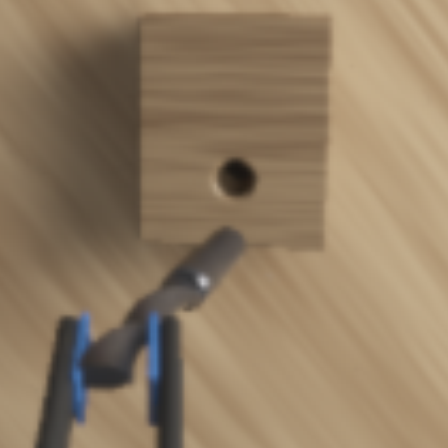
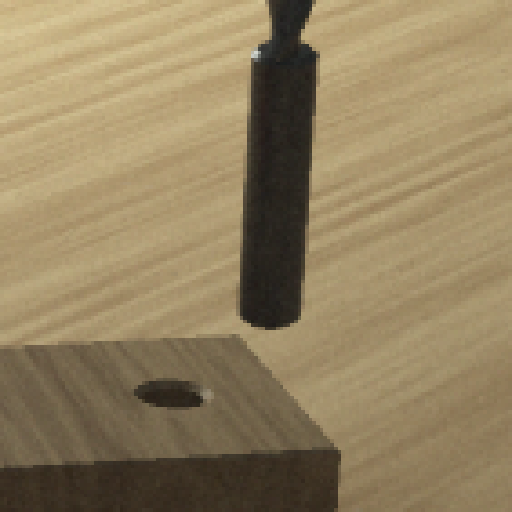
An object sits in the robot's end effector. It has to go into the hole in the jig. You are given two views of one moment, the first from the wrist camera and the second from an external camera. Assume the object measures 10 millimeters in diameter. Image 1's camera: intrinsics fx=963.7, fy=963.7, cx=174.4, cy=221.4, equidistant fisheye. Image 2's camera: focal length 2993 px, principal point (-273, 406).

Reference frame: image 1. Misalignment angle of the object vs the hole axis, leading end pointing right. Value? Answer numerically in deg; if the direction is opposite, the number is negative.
7
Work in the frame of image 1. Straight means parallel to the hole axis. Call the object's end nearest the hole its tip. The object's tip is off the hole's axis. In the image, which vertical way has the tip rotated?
Down
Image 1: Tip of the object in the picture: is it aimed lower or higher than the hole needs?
lower
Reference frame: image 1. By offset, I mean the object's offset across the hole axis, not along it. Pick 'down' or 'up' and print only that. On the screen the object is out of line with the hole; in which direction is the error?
down
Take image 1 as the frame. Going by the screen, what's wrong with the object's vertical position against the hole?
It's low
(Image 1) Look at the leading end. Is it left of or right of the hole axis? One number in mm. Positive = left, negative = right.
0.6
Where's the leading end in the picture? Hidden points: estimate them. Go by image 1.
(227, 244)
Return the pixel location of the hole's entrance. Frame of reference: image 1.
(234, 179)
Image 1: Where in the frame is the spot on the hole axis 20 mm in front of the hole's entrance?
(228, 196)
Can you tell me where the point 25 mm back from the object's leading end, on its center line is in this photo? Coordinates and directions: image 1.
(205, 267)
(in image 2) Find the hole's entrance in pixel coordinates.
(172, 393)
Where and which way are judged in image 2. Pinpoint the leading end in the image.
(269, 318)
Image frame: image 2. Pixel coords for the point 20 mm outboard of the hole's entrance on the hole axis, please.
(179, 273)
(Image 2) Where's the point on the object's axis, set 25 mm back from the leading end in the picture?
(277, 172)
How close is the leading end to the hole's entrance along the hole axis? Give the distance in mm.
12.1 mm
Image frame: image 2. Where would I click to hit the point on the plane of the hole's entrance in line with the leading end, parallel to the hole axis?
(264, 390)
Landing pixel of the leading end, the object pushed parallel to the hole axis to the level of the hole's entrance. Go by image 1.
(231, 232)
